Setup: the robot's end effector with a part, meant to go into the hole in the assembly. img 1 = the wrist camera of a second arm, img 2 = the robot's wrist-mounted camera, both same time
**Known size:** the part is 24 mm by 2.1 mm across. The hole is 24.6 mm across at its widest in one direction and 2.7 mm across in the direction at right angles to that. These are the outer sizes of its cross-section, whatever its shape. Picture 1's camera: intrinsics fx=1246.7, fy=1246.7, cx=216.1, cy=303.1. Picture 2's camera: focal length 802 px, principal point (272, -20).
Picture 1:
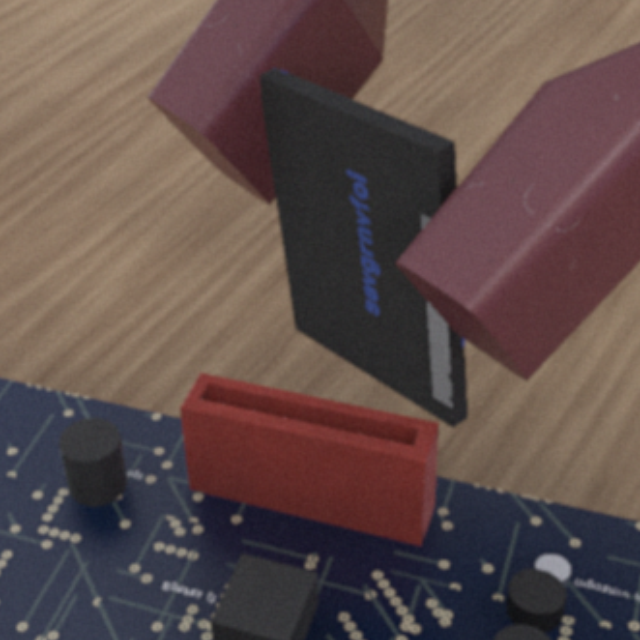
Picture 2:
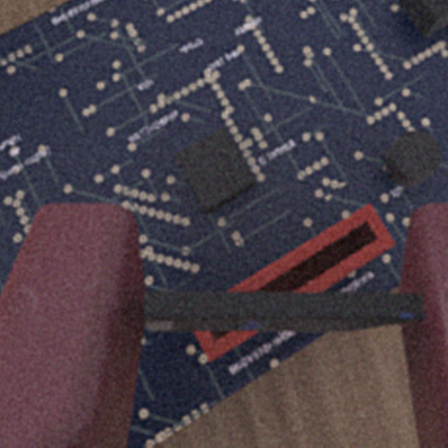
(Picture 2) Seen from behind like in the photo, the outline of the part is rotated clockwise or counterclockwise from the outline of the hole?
clockwise

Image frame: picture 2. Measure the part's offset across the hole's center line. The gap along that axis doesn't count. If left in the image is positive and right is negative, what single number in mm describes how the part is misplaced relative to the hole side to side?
+5.6 mm

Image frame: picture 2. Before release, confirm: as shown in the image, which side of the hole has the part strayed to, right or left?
Left

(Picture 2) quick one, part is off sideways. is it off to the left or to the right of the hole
to the left

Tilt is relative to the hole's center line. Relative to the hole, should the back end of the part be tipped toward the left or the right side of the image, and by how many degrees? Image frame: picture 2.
Toward the left side, 5 degrees

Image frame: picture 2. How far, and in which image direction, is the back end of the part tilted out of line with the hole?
5° to the right

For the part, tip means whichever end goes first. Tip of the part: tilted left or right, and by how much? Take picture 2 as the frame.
Left by 5°

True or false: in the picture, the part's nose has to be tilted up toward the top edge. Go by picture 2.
True

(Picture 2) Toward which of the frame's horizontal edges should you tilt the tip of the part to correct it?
Toward the top edge

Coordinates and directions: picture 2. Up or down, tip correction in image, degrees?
Up 3°

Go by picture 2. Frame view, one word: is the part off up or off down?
down

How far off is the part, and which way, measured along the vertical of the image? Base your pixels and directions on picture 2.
5.0 mm toward the bottom
